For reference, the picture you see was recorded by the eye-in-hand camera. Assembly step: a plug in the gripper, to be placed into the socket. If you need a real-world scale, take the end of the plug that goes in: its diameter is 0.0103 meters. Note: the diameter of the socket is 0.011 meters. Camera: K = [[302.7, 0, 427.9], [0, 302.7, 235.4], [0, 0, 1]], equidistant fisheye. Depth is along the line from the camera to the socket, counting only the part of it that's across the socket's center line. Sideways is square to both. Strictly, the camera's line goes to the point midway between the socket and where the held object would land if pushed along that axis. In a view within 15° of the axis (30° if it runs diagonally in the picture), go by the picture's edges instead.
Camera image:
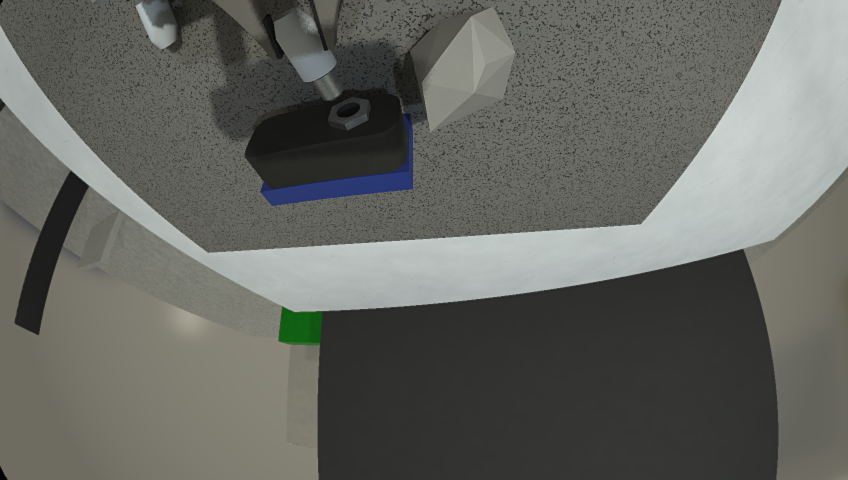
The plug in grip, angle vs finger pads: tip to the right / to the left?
Right
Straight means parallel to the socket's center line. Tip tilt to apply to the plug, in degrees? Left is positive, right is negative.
+9°
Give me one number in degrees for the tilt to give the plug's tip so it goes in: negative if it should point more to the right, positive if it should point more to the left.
+9°
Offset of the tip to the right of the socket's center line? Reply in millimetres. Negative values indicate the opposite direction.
-3.3
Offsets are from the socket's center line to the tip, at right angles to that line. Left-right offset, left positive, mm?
3.3 mm
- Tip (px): (334, 95)
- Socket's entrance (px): (348, 109)
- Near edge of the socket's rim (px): (350, 116)
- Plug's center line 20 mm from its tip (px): (312, 58)
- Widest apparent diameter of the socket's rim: 25 px
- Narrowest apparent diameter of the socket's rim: 13 px
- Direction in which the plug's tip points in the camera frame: [0.26, 0.46, 0.85]
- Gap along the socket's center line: 9.3 mm
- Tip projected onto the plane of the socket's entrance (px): (341, 111)
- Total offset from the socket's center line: 3.5 mm
